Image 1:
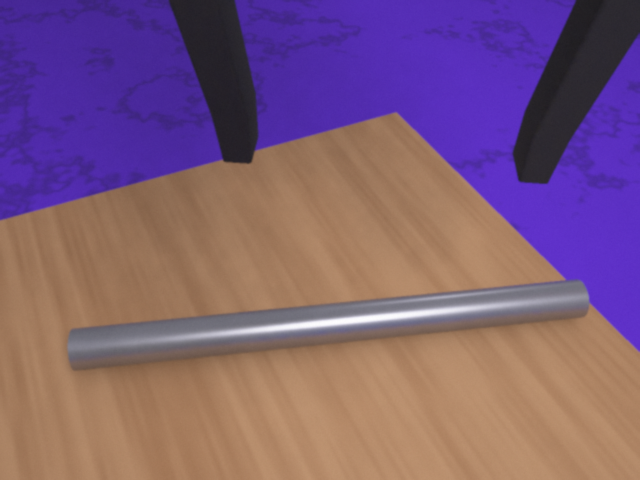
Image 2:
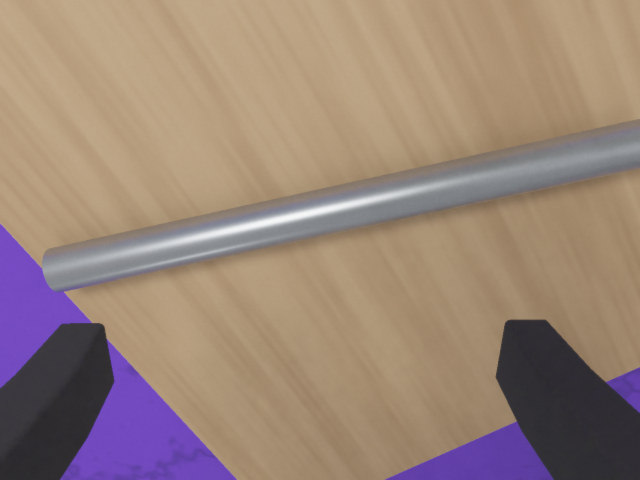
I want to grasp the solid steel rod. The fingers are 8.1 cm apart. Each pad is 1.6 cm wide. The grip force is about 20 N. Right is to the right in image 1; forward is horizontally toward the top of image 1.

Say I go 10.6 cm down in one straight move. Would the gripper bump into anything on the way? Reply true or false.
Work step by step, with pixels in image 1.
Path of the gripper's tip: (383, 157) to (362, 354)
Height above the table: 9.9 cm to -0.7 cm
After 8.4 cm, a finger hits the solid steel rod at (242, 320).
Answer: true
